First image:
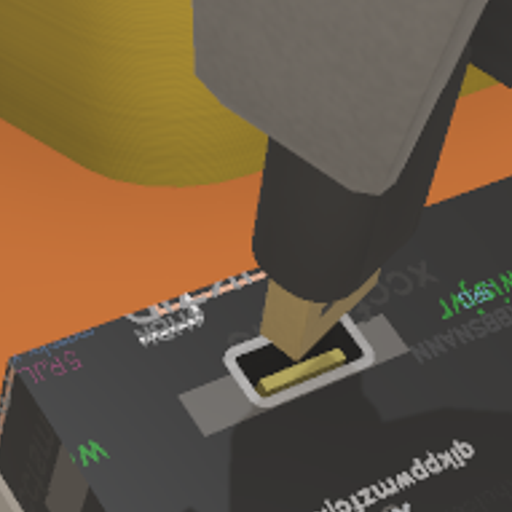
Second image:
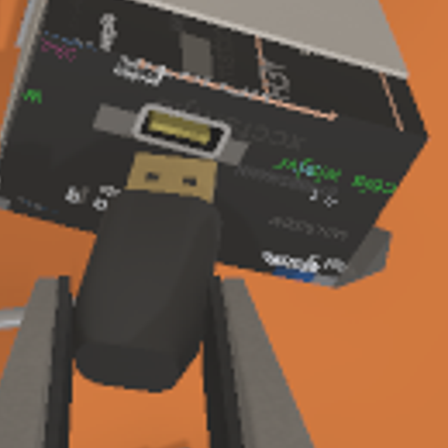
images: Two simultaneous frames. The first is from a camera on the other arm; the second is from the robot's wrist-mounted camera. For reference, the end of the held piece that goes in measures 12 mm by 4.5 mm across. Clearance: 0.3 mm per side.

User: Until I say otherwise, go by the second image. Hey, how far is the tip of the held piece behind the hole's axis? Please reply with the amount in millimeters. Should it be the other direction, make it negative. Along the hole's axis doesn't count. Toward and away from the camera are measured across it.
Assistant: 0
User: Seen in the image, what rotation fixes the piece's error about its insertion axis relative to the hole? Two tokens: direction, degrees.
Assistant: clockwise 17.6
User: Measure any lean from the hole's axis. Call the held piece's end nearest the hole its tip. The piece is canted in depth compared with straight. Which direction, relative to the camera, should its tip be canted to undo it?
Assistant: Toward the camera
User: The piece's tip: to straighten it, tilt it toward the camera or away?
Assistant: Toward, by 4.2°.
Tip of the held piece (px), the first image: (318, 308)
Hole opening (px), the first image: (300, 357)
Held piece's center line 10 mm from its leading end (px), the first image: (333, 246)
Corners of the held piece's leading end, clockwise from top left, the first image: (258, 333), (340, 255), (377, 283), (296, 363)
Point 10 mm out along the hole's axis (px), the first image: (328, 296)
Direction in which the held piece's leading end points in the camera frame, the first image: [-0.16, 0.48, 0.86]
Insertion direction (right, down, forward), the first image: [-0.30, 0.53, 0.79]
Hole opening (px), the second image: (181, 131)
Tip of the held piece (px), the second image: (176, 168)
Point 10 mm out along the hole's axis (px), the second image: (182, 173)
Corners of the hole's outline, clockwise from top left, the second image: (148, 108), (225, 129), (213, 153), (138, 133)
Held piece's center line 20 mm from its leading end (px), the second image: (154, 257)
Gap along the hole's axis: 9 mm
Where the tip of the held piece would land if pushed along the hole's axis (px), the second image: (175, 131)
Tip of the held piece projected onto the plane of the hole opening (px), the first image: (293, 362)
